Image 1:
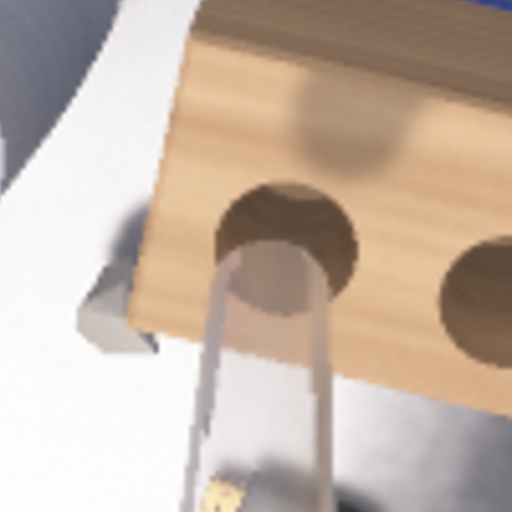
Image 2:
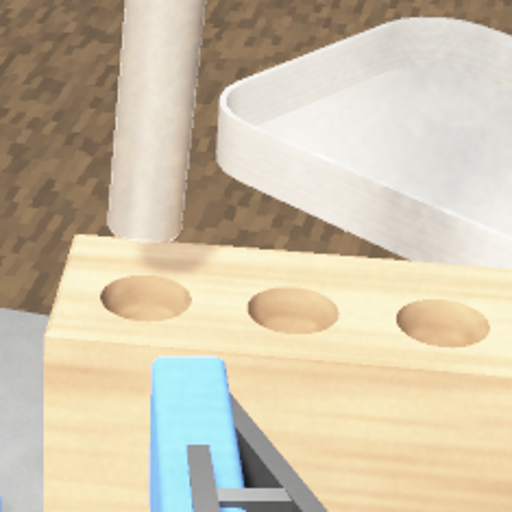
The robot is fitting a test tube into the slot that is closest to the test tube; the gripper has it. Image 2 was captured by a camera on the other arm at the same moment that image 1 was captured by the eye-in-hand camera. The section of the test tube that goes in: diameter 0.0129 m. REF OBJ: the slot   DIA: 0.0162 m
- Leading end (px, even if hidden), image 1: [269, 294]
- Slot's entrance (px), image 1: [285, 249]
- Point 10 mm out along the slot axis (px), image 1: [279, 281]
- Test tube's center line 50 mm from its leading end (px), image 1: [258, 488]
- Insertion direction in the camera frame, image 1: [0.06, -0.48, 0.88]
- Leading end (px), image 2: [144, 230]
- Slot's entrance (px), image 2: [145, 297]
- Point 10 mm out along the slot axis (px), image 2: [147, 248]
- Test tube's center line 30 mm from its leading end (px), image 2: [159, 67]
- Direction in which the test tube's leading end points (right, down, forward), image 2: [-0.07, 0.86, 0.51]
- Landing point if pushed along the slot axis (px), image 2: [141, 298]
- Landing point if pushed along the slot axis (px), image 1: [278, 249]
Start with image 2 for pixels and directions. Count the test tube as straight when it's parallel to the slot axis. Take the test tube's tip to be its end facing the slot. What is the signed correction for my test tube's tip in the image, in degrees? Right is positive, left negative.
3°
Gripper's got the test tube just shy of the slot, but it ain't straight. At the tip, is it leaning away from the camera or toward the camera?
Toward
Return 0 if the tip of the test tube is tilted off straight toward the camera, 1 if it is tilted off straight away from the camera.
0
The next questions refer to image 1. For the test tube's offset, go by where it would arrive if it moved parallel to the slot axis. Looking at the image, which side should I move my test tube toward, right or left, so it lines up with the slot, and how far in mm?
Right, 1 mm
